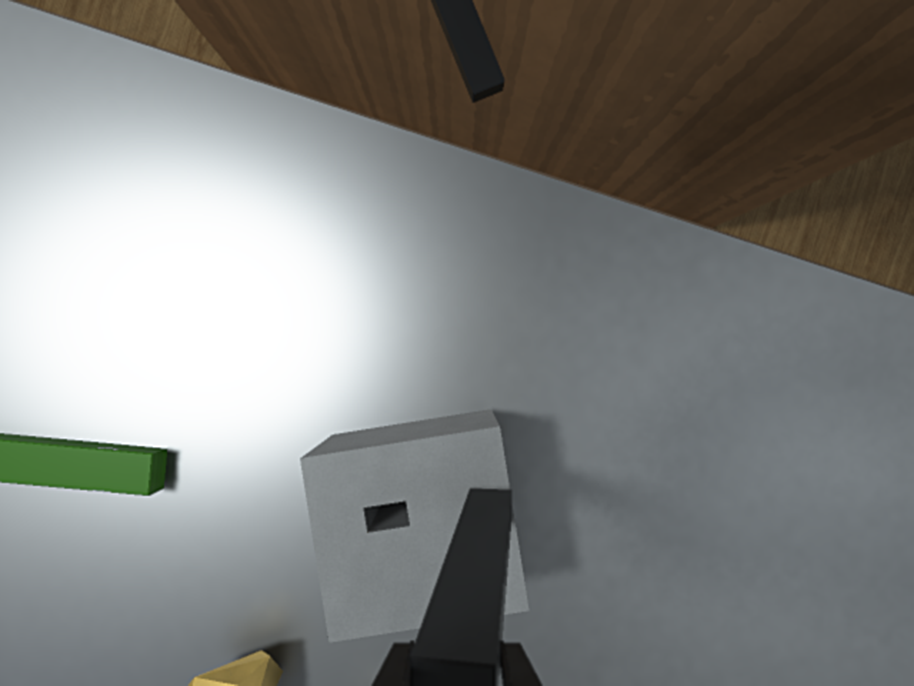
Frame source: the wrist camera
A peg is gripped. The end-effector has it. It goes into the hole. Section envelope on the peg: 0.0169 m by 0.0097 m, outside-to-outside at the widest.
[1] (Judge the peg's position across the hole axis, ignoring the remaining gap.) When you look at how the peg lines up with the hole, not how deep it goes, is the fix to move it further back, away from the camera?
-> Yes
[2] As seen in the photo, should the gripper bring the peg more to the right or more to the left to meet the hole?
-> It should bring it more to the left.
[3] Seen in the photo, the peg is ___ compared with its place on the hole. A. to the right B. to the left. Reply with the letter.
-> A
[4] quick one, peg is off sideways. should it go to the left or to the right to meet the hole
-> to the left
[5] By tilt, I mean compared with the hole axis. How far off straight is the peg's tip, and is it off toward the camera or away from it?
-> 2.8°, toward the camera
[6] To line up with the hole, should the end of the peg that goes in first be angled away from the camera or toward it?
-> away
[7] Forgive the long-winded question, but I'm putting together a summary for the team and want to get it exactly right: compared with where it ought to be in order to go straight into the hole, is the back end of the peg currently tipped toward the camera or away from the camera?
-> Away
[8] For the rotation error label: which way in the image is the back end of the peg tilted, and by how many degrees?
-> Left, 8.0°
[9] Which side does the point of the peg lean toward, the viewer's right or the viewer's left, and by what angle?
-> The viewer's right, 8.0°
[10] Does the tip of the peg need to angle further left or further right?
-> Further left
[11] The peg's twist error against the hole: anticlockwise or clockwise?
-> The twist error is clockwise.
